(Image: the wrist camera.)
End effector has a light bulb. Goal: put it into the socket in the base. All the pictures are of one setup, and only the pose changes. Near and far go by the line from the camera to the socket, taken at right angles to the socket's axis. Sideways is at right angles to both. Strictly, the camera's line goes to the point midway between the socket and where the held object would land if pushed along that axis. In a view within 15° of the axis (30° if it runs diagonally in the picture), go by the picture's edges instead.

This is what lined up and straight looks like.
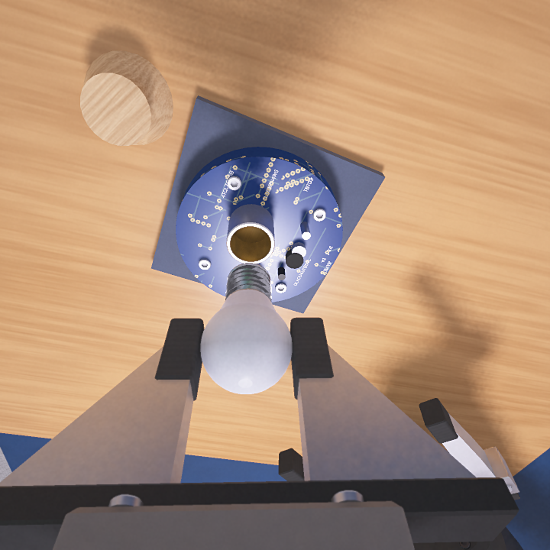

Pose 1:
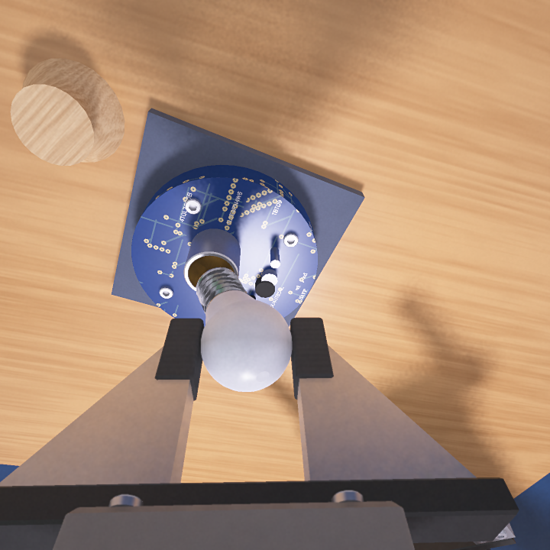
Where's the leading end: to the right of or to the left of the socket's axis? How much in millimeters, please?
Right, 2 mm

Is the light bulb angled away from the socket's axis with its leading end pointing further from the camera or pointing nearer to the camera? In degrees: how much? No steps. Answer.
Further, 7°

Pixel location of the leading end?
[217, 285]

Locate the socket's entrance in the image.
[211, 275]

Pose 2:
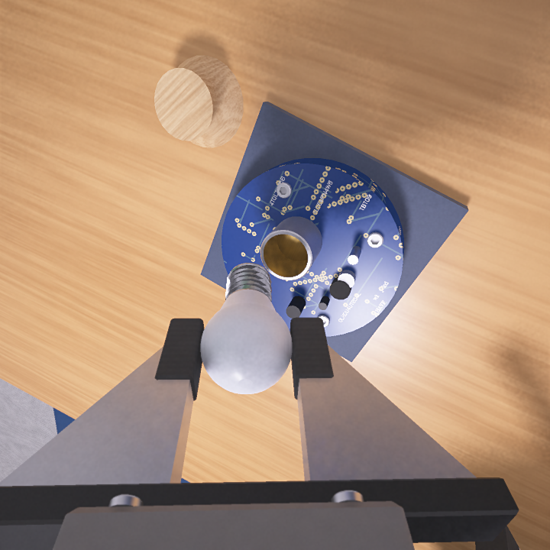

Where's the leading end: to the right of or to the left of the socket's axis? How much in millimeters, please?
Left, 4 mm

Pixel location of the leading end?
[249, 279]

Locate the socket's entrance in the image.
[285, 256]

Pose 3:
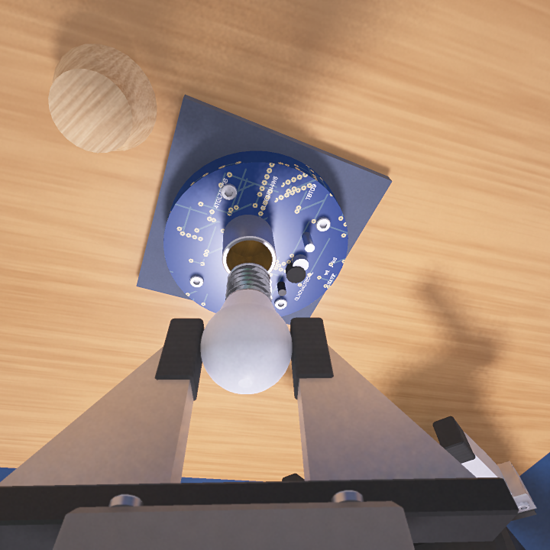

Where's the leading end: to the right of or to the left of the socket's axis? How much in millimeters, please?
0 mm

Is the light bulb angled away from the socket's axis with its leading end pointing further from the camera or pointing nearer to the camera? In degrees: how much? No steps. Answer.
0°

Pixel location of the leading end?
[249, 279]

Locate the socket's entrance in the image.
[249, 260]

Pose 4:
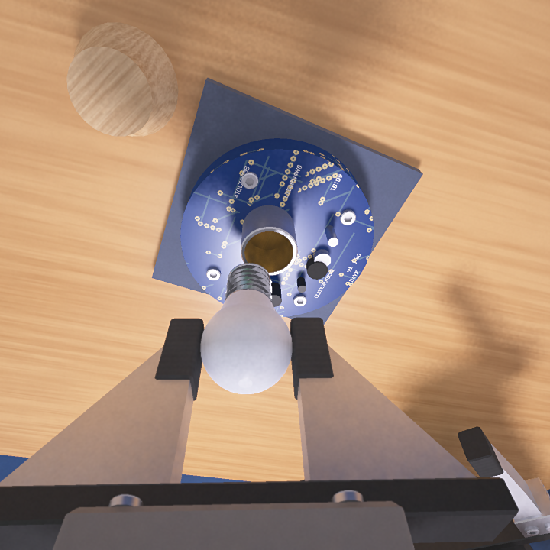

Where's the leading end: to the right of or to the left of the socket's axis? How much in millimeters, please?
Left, 6 mm

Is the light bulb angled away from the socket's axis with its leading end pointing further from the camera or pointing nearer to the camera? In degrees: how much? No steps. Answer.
0°

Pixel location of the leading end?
[249, 279]

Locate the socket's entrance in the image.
[269, 252]

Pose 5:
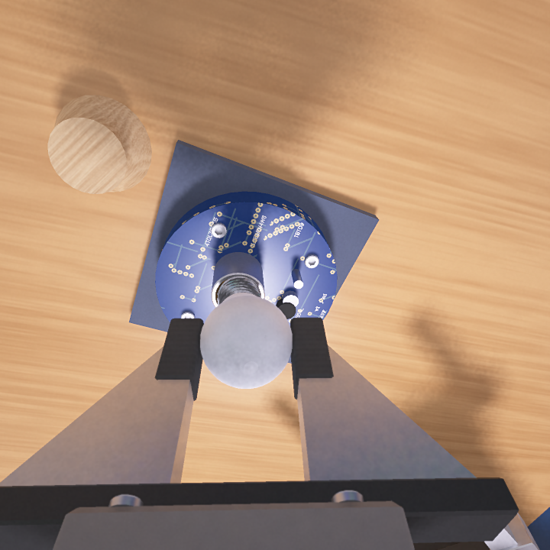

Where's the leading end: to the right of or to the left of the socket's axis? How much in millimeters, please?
0 mm

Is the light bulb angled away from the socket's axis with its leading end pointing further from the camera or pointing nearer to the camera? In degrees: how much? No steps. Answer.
Further, 9°

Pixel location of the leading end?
[238, 294]

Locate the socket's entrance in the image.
[238, 296]

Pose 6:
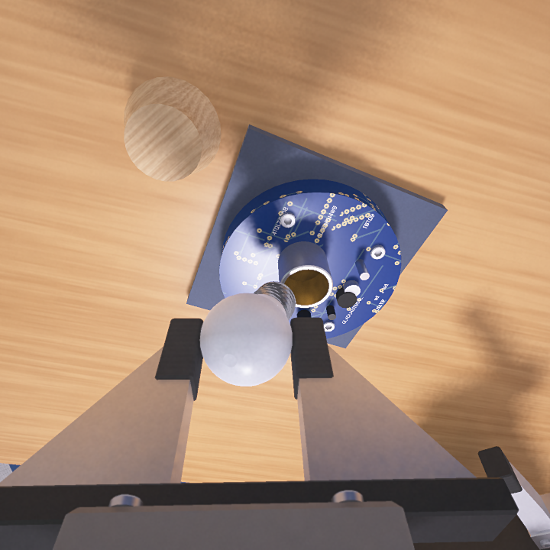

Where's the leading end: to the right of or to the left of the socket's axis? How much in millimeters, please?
Left, 10 mm

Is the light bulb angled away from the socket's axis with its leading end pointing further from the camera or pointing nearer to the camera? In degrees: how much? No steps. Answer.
Further, 21°

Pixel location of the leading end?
[275, 300]

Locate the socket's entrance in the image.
[306, 288]

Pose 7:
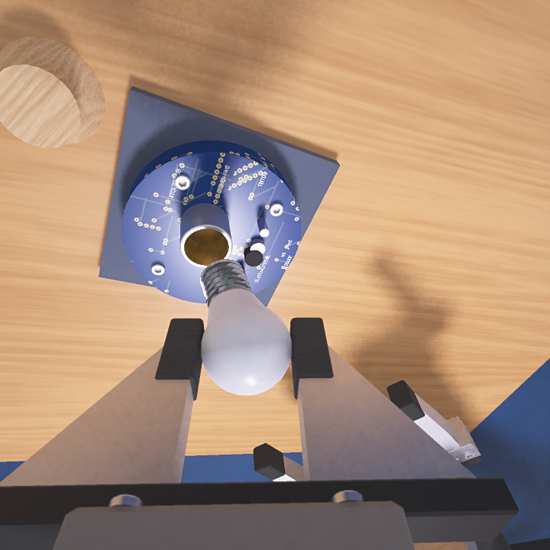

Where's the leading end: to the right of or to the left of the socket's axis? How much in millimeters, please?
Right, 4 mm

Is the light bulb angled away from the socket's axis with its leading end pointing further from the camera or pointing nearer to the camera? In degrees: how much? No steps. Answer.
Nearer, 3°

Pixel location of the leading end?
[222, 275]

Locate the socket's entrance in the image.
[206, 247]
